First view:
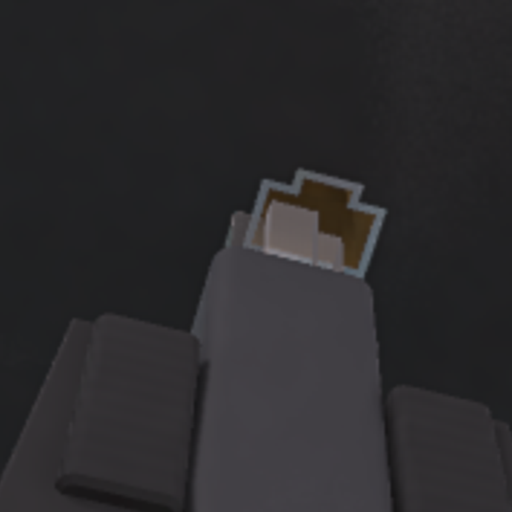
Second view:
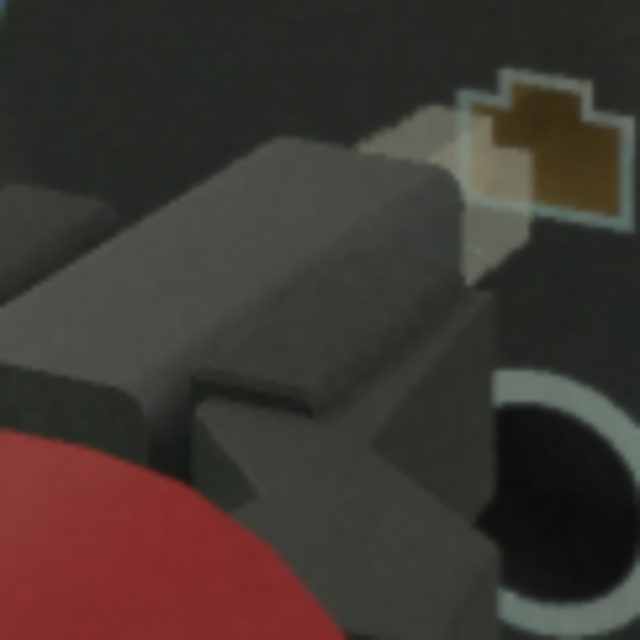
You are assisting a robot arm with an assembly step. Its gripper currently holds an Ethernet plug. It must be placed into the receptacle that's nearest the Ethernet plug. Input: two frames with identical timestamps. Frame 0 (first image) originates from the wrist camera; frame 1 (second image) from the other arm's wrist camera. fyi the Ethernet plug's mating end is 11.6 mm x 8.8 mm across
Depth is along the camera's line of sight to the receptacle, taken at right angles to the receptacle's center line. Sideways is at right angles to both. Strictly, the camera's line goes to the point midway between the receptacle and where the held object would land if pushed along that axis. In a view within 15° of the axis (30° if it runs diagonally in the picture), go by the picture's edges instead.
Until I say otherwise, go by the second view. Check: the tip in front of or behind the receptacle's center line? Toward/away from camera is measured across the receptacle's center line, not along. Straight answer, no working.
Behind

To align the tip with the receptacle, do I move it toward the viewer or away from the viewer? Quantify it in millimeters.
Toward, 2.5 mm

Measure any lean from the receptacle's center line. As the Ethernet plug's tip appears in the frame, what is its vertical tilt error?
Tip tilted down

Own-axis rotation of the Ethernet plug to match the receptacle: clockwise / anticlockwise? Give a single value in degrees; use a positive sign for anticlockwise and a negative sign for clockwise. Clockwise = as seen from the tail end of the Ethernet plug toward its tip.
0
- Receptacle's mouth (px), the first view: (313, 229)
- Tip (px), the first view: (280, 250)
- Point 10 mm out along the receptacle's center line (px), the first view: (315, 277)
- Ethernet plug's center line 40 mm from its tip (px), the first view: (271, 491)
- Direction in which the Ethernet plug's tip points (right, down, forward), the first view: [0.01, -0.31, 0.95]
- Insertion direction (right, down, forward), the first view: [0.00, -0.36, 0.93]
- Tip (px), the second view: (459, 180)
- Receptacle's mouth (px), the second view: (545, 159)
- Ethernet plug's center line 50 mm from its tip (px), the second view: (95, 438)
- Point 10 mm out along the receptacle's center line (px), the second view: (489, 208)
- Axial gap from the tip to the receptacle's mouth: 6.7 mm
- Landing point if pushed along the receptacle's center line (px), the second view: (497, 149)
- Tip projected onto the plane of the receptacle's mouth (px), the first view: (280, 219)
